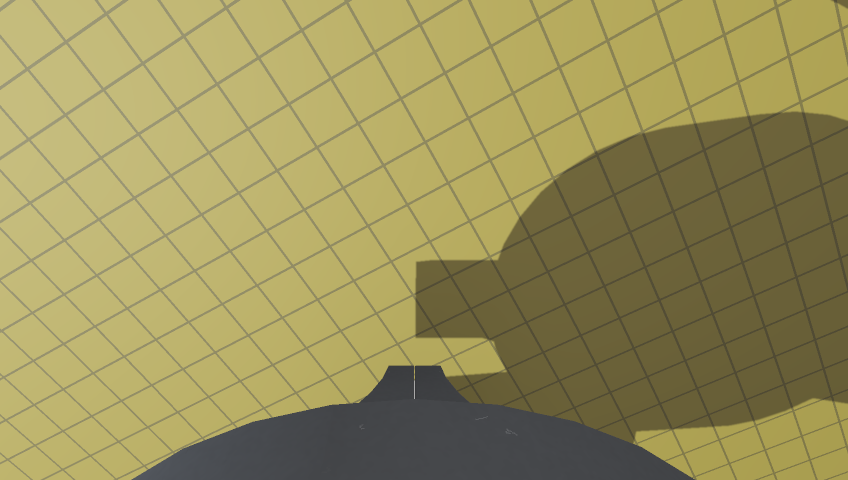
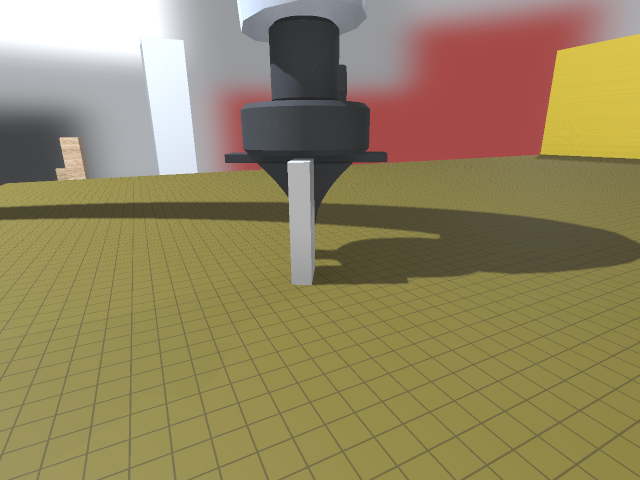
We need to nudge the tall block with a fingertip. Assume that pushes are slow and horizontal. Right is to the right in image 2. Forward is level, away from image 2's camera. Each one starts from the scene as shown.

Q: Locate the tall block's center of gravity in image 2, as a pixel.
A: (302, 220)

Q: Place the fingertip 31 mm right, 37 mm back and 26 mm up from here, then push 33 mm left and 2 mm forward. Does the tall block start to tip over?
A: Yes

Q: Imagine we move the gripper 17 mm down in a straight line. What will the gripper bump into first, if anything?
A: The tall block

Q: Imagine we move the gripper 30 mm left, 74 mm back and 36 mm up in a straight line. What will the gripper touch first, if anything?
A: The tall block

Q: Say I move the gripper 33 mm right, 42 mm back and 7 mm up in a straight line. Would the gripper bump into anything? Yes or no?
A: Yes
